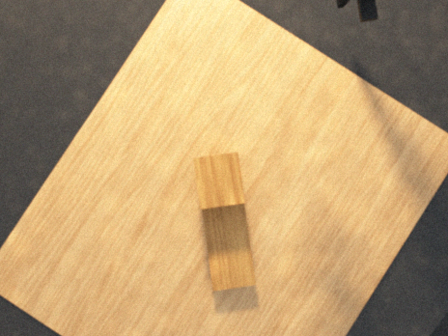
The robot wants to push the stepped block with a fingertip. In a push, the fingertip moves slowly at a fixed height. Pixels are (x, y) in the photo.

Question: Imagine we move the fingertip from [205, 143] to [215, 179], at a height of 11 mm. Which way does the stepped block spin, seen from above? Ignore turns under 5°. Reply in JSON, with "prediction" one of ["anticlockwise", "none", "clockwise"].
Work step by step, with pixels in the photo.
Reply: In the photo, it goes mostly down.
The center of mass is at [222, 205].
The push's line passes through the center of mass.
Pushing down, through the center of mass, slides it with almost no turn.
Answer: {"prediction": "none"}
